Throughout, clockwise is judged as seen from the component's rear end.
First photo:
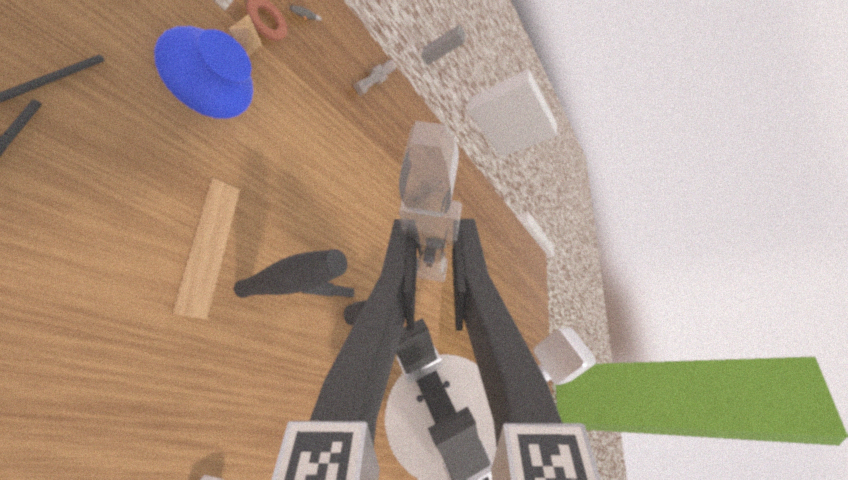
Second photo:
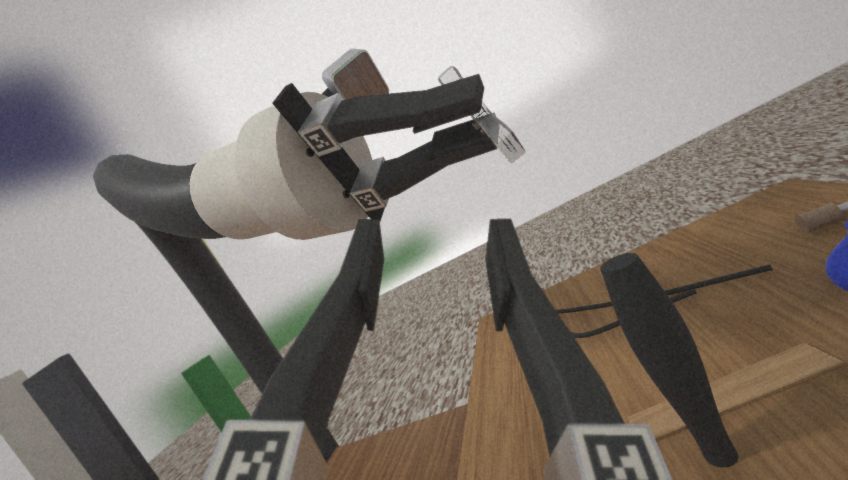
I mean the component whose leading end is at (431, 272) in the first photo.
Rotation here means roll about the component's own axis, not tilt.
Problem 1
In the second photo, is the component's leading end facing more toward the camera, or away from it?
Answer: toward
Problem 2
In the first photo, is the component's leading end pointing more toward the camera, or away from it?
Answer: away
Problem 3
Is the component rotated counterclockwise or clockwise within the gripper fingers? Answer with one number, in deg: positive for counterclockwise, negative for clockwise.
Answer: -10
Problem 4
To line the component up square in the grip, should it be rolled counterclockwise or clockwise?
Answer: counterclockwise
